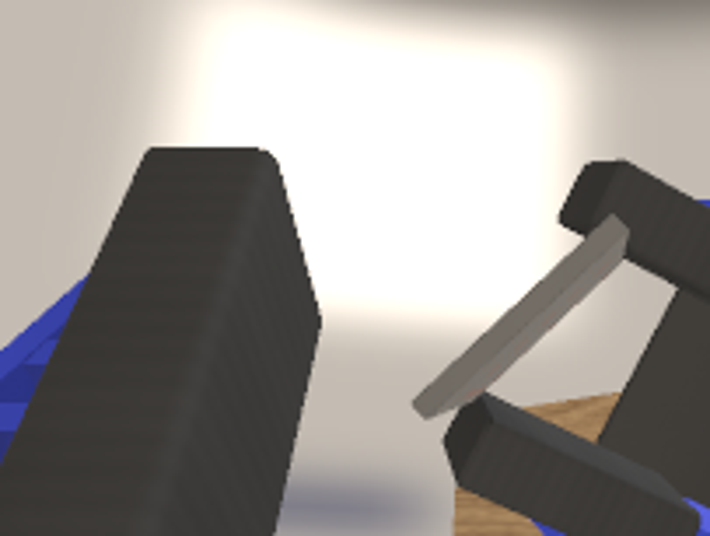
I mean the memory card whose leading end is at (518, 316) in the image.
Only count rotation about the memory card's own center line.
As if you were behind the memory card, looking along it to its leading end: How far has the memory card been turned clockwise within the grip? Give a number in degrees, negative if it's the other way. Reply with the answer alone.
-20
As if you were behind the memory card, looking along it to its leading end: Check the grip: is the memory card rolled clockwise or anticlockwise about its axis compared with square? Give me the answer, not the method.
Anticlockwise
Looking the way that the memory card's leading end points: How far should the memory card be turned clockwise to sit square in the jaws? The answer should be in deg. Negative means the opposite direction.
20
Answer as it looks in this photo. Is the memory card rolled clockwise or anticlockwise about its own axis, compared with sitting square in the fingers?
Clockwise
